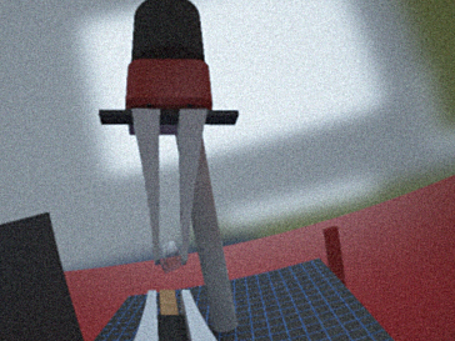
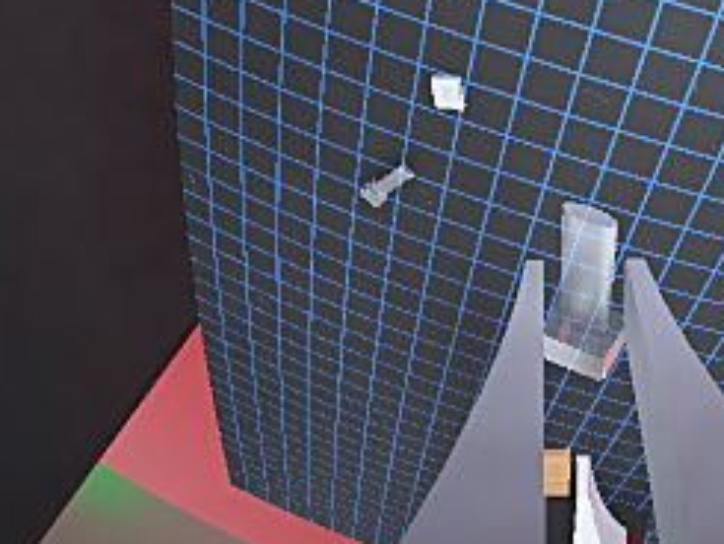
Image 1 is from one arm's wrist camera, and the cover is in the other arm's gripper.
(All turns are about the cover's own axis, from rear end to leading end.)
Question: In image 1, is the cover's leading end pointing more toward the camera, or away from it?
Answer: Toward
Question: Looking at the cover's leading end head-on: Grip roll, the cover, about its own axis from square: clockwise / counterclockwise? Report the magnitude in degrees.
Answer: Counterclockwise, 28 degrees
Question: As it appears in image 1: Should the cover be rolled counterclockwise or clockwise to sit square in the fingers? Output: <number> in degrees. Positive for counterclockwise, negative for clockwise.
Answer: -28
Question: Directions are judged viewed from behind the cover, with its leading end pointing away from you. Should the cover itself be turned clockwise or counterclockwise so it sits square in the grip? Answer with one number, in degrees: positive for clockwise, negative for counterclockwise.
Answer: -28
